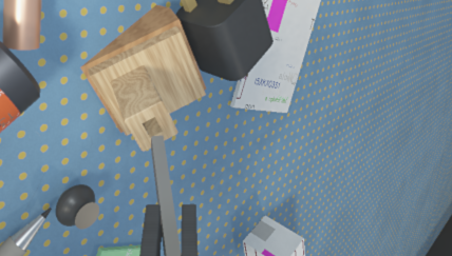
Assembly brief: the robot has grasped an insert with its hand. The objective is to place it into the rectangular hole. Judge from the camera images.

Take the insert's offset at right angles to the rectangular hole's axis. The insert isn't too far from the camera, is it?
Yes, it is.

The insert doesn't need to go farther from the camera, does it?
No, it doesn't.

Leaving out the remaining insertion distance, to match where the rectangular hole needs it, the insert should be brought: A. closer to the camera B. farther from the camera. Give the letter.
A

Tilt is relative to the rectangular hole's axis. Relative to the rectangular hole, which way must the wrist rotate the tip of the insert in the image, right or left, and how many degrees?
Left, 13 degrees

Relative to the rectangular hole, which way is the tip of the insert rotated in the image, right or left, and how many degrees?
Right, 13 degrees

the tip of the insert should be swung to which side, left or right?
left

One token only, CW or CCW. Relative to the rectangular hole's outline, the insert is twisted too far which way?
CW

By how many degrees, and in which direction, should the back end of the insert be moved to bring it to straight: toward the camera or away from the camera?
11°, toward the camera

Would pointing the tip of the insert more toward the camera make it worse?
Yes
